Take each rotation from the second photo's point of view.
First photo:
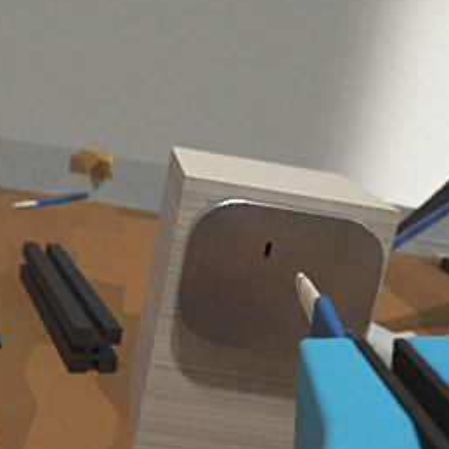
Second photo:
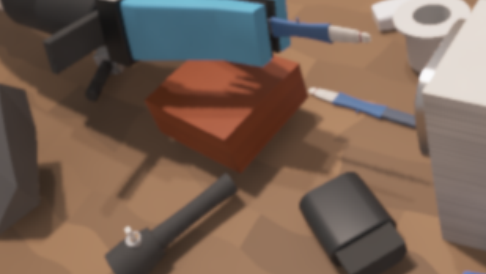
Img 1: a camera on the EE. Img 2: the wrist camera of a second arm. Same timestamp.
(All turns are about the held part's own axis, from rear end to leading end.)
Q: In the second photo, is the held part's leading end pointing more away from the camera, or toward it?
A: toward
